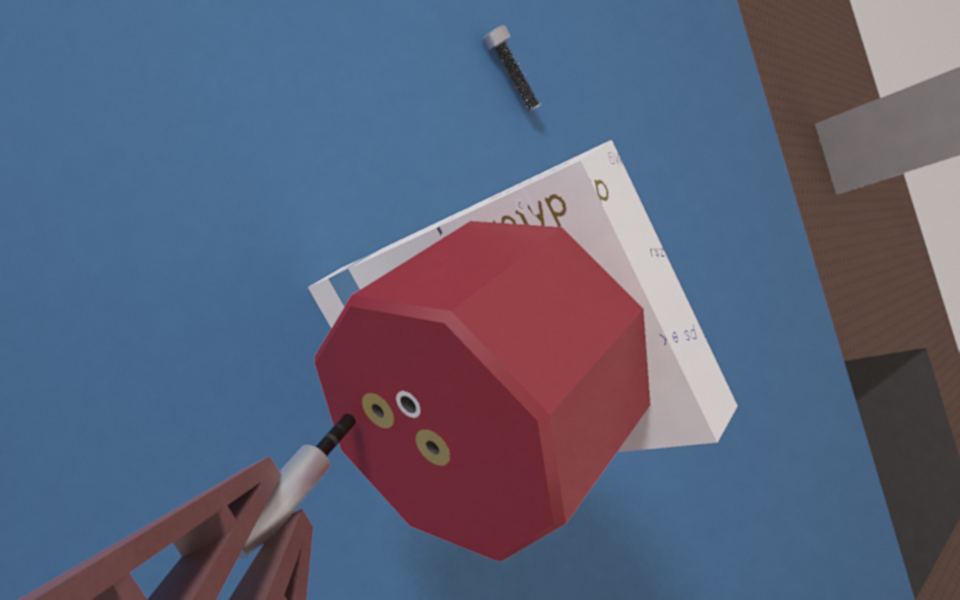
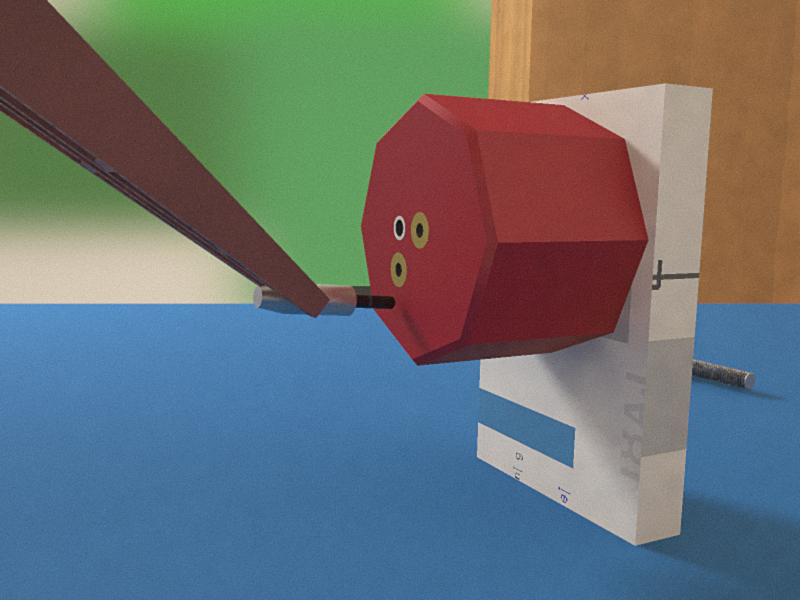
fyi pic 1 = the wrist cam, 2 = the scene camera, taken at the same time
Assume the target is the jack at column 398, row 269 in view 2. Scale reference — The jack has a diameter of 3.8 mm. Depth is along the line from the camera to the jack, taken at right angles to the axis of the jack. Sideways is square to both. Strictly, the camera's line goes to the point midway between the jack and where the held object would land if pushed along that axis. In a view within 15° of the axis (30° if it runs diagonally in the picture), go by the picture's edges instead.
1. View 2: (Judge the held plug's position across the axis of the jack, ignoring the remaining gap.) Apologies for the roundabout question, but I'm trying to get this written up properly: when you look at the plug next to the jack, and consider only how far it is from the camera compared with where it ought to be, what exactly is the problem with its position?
It's too far from the camera
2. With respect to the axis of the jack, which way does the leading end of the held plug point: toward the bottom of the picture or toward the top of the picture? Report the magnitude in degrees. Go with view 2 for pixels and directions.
down, 5°
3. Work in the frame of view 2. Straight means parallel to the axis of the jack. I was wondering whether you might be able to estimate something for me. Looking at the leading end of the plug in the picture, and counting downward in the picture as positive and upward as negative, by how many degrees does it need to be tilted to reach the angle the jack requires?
-5°
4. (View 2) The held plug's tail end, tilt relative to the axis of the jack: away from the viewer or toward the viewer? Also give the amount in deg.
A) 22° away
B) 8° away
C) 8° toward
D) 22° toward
C
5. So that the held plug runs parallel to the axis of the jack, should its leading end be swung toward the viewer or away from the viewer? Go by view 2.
toward
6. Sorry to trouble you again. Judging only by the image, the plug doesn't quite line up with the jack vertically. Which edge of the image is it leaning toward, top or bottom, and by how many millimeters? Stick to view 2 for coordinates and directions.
Bottom, 8.8 mm
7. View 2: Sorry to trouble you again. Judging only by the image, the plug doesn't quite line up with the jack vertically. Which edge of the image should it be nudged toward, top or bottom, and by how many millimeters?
Top, 8.8 mm
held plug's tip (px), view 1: [350, 417]
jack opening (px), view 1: [377, 410]
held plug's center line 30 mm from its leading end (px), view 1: [267, 512]
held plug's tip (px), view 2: [392, 302]
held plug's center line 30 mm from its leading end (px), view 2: [293, 298]
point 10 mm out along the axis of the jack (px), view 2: [364, 270]
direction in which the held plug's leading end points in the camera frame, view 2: [0.82, 0.04, 0.58]
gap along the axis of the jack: 1.4 mm
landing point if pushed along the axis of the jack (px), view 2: [397, 302]
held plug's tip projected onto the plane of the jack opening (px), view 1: [355, 414]
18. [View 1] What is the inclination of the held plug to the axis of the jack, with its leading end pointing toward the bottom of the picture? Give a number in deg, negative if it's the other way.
-8
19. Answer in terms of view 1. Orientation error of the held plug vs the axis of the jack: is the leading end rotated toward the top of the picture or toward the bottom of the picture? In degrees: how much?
up, 8°
